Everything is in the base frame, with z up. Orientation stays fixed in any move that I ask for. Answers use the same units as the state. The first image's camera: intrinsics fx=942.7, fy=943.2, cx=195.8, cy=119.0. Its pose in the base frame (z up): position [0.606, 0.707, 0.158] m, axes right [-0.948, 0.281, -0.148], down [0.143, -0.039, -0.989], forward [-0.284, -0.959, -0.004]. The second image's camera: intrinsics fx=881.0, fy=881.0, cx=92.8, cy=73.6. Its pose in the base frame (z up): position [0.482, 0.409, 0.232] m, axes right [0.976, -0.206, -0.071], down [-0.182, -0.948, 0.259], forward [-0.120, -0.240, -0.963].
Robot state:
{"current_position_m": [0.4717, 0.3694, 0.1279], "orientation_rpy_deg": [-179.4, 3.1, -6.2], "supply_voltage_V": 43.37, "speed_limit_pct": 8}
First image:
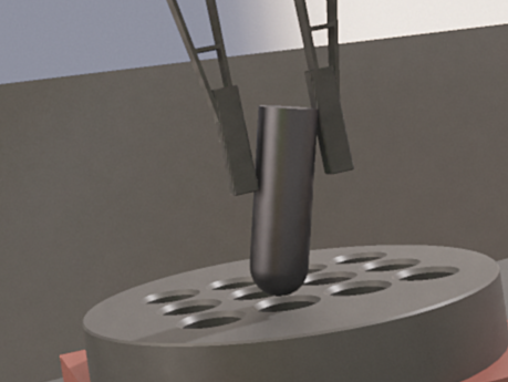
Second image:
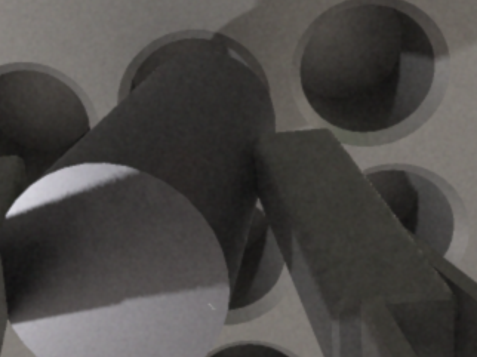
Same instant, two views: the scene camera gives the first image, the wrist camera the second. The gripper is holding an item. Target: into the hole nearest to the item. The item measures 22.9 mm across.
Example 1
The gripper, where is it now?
[0.4717, 0.3694, 0.1279]
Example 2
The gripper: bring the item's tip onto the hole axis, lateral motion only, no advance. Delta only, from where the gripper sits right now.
[-0.0032, -0.0002, 0.0000]
